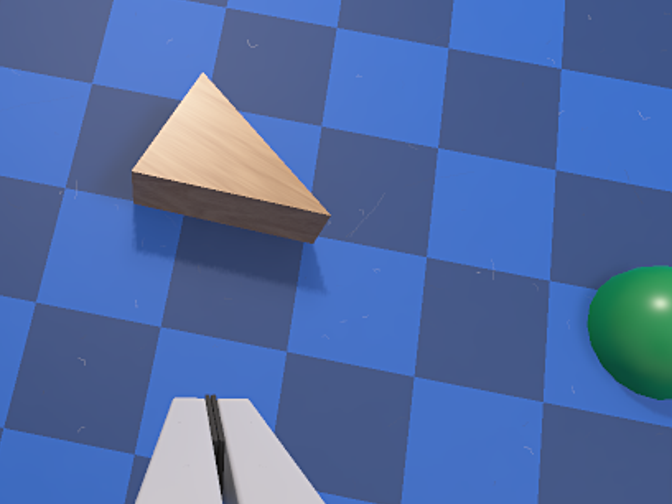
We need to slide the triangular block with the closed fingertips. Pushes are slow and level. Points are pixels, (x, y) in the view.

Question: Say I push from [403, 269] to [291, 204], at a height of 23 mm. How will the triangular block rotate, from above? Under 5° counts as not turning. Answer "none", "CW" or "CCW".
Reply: none

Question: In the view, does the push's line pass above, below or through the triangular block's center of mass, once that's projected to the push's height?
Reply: Through it

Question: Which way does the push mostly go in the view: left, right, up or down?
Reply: left
